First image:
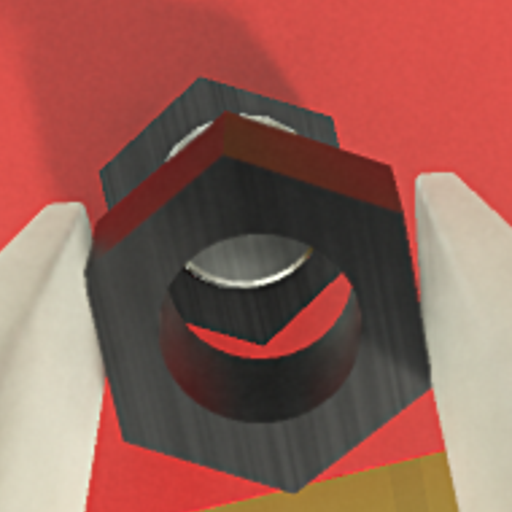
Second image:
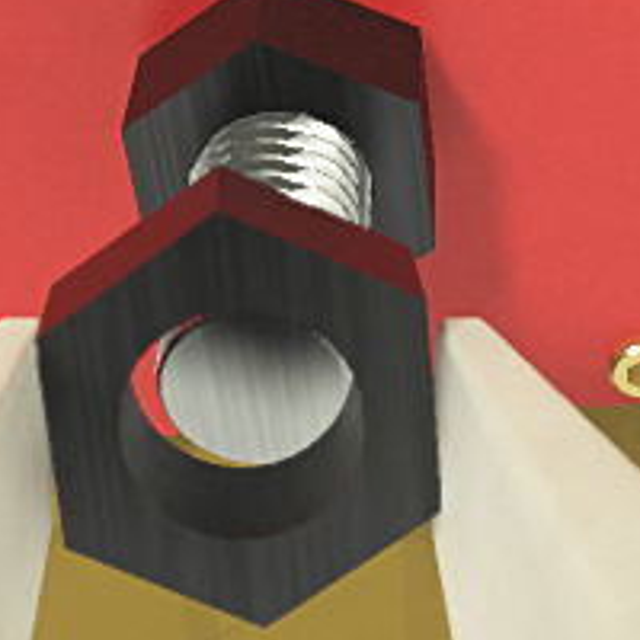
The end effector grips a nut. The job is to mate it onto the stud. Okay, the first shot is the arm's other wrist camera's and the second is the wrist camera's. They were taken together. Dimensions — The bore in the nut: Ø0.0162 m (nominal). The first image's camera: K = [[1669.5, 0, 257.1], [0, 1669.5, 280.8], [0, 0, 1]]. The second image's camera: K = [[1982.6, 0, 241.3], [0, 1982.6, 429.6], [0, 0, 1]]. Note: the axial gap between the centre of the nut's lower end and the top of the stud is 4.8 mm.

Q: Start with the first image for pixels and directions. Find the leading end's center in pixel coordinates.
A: (259, 272)
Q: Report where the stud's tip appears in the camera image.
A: (243, 201)
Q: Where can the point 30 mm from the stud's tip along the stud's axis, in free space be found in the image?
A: (262, 184)
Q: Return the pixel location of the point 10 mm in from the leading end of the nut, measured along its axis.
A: (259, 314)
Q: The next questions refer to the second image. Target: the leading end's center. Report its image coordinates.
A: (241, 362)
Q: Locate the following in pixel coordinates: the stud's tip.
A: (255, 391)
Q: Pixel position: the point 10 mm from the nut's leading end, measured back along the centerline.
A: (241, 409)
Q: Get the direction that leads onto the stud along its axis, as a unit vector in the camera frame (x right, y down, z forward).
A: [0.08, -0.64, 0.77]
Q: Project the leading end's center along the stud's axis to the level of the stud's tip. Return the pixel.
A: (246, 323)
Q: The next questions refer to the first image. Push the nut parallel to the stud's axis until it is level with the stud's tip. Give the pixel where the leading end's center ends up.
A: (256, 272)
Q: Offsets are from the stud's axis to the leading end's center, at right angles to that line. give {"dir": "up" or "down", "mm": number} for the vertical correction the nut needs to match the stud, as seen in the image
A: {"dir": "up", "mm": 6}
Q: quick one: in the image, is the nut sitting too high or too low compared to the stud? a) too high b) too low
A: b
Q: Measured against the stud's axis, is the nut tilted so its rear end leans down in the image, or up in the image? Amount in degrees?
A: 20° down
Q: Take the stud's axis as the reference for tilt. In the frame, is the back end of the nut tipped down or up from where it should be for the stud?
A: down
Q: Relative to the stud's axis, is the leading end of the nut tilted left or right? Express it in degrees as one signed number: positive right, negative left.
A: 3
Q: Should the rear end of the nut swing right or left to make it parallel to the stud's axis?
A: Right
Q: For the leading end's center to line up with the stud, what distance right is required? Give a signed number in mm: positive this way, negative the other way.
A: -1
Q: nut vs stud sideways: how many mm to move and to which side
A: 1 mm, left
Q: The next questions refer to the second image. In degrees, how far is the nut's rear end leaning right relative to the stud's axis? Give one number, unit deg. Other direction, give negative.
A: 3
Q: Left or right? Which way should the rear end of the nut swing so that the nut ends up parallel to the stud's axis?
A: Left
